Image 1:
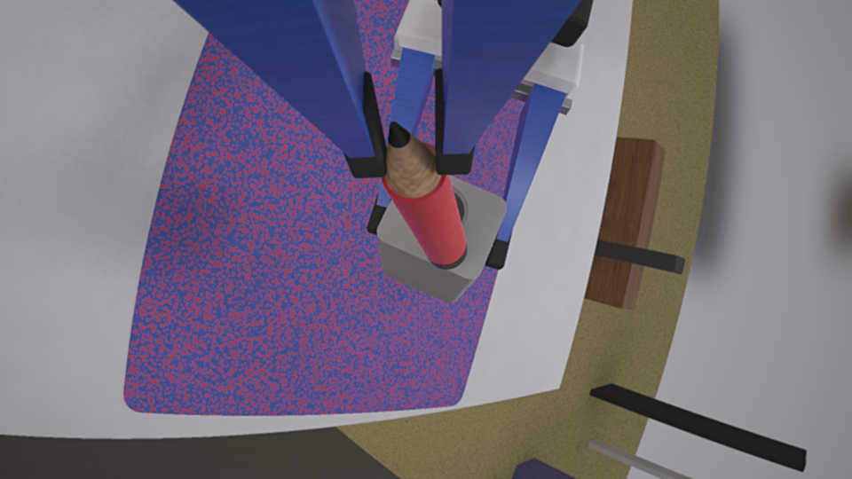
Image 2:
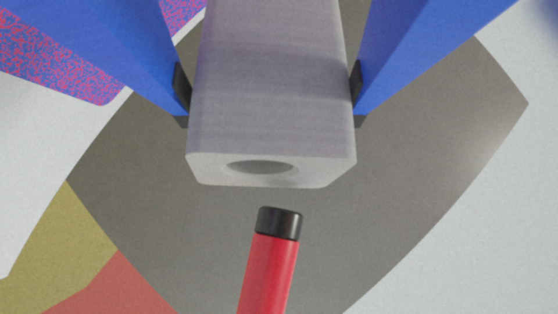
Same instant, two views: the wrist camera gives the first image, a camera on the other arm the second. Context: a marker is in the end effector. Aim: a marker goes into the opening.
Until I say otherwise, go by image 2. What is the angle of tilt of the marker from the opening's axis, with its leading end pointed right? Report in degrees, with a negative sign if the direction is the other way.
12
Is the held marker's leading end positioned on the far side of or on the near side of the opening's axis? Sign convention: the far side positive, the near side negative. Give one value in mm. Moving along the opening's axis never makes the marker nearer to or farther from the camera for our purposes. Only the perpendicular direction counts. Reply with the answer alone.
18.8
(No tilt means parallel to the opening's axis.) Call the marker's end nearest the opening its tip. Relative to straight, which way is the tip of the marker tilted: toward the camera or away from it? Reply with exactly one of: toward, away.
toward
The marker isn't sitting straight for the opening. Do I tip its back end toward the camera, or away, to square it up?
Toward
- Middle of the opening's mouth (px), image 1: [440, 208]
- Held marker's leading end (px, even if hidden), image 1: [447, 250]
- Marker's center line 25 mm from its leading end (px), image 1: [439, 231]
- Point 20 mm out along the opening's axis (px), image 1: [445, 192]
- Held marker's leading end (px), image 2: [282, 210]
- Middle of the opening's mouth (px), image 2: [260, 171]
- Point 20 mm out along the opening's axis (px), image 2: [258, 238]
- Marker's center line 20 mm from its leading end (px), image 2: [270, 266]
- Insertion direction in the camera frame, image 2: [0.01, -0.96, 0.29]
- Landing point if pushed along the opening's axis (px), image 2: [282, 184]
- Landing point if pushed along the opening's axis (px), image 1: [444, 255]
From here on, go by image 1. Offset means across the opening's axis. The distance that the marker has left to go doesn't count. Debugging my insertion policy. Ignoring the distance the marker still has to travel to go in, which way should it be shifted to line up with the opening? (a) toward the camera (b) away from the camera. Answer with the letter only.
b
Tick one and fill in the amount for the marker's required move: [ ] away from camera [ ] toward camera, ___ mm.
Away from camera, 18.6 mm
